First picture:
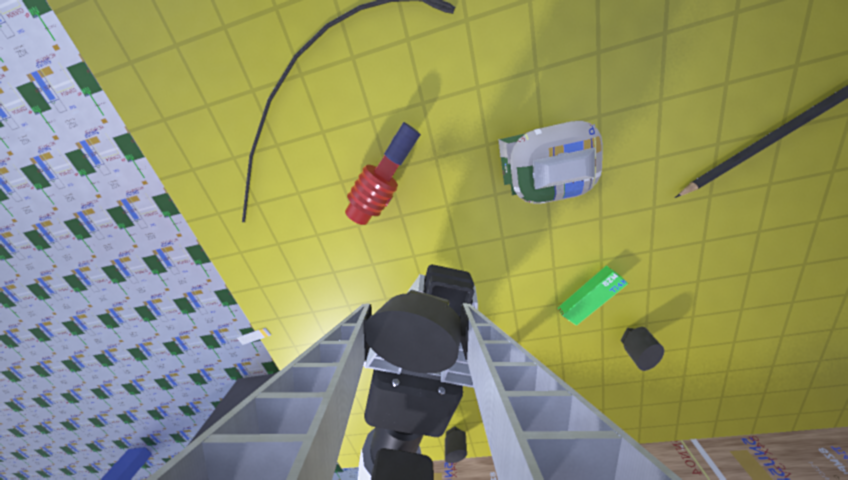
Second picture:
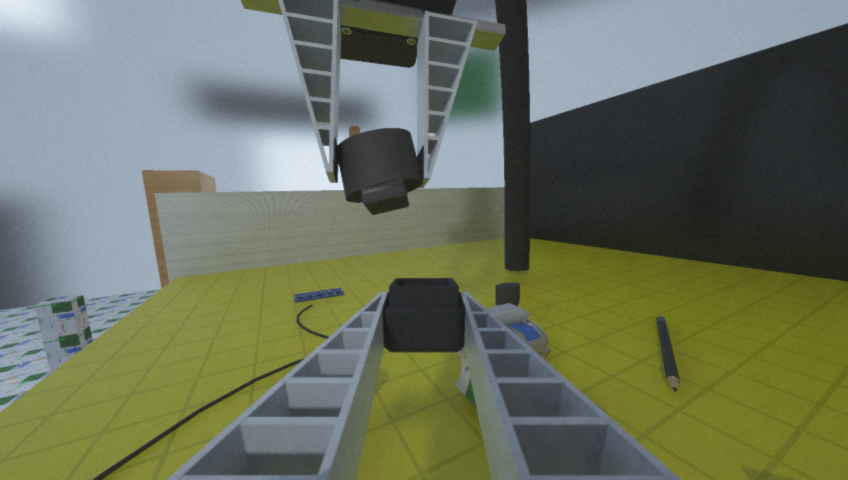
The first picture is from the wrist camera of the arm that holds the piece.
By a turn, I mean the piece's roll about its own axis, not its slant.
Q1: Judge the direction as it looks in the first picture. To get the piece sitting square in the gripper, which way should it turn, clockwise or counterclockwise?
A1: Counterclockwise
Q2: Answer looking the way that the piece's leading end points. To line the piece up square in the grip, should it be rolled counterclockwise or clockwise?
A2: Counterclockwise
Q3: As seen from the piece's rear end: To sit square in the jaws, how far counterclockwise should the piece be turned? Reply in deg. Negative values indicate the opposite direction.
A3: 13.4
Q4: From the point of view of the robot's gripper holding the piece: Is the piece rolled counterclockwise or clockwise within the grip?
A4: Clockwise
